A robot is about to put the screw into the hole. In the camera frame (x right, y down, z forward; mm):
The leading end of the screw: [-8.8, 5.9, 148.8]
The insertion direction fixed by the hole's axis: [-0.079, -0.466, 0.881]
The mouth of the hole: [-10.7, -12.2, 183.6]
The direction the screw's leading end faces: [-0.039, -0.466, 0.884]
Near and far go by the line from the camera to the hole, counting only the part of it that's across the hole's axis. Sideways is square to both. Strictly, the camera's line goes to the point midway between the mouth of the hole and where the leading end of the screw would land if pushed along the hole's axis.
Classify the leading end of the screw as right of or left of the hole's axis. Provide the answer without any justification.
left

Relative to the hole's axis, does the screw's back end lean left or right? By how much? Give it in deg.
2° left

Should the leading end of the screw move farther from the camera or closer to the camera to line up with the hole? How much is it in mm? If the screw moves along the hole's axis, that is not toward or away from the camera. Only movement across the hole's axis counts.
0 mm

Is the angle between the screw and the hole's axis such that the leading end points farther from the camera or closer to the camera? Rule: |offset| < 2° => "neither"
neither
